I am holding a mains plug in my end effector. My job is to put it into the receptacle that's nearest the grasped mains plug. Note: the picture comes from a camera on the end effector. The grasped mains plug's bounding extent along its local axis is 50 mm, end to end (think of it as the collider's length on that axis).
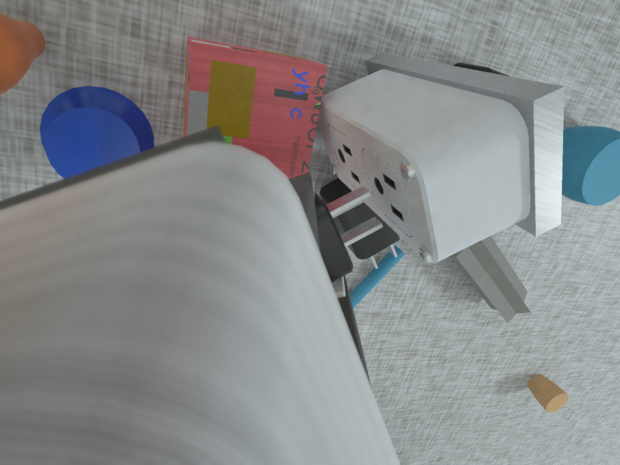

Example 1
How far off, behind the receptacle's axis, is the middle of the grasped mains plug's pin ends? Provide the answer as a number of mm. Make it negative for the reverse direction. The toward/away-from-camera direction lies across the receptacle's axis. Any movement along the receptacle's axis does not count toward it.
0.0
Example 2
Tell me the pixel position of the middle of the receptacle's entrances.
[386, 192]
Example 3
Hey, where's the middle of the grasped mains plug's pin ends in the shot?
[367, 201]
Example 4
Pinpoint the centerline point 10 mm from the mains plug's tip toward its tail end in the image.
[342, 214]
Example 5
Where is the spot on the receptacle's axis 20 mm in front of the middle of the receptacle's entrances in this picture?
[335, 216]
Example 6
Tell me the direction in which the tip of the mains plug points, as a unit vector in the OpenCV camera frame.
[0.88, -0.46, 0.07]
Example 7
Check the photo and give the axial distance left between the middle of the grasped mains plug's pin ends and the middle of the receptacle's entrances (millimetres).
7.5
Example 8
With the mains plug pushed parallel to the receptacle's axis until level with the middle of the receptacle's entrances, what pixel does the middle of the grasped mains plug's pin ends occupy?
[386, 192]
